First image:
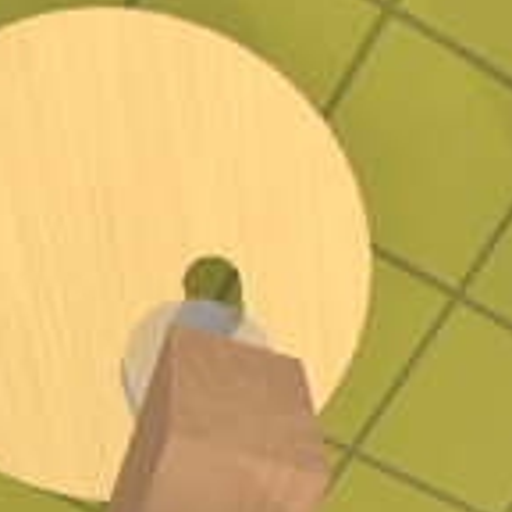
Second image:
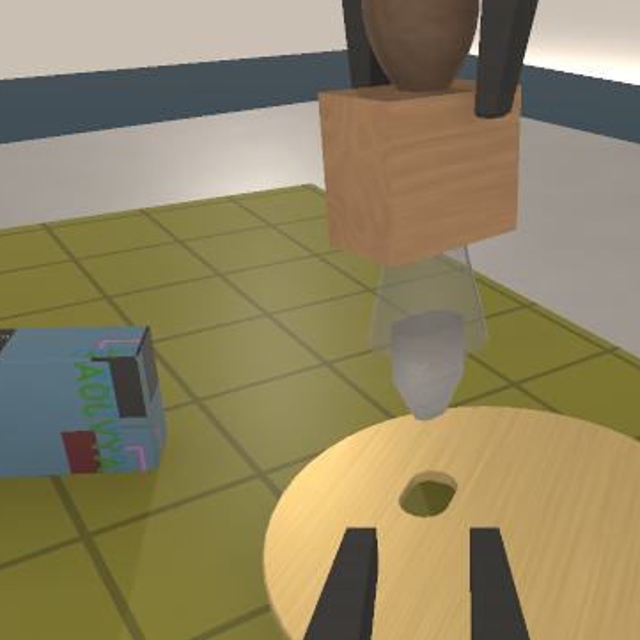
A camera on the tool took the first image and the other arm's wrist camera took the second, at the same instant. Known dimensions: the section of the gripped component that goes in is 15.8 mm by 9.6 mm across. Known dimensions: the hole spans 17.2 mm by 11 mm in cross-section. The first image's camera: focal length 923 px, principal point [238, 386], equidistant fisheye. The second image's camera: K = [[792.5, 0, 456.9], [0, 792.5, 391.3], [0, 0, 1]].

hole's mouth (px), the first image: [213, 298]
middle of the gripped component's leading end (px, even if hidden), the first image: [193, 321]
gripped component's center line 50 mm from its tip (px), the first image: [200, 504]
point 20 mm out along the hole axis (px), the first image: [209, 342]
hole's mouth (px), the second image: [428, 492]
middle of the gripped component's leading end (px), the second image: [429, 413]
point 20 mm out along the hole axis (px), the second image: [431, 418]
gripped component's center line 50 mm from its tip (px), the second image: [424, 161]
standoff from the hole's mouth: 25.6 mm
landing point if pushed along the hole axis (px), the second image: [426, 511]
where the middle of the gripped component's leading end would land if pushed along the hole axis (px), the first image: [200, 267]
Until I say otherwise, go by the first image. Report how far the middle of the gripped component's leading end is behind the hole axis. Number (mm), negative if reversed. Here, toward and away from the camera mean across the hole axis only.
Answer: -6.0
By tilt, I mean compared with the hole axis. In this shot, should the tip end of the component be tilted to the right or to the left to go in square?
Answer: It should be tilted to the right.
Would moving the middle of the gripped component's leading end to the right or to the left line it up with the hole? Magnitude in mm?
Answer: right, 3.1 mm
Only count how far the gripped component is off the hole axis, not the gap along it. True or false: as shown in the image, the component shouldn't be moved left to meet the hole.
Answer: True
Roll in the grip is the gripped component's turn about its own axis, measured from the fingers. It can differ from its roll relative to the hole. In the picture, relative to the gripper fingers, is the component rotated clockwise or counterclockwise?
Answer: It's rotated clockwise.
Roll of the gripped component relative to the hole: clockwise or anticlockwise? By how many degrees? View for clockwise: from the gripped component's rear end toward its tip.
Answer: clockwise, 25.6°
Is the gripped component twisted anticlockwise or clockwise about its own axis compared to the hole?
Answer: clockwise
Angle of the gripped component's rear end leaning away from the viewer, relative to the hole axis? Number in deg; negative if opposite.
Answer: 1.4
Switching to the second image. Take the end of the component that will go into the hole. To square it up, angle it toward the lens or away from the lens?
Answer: Away from the lens
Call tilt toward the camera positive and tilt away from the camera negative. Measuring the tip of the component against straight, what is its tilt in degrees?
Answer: +3.5°
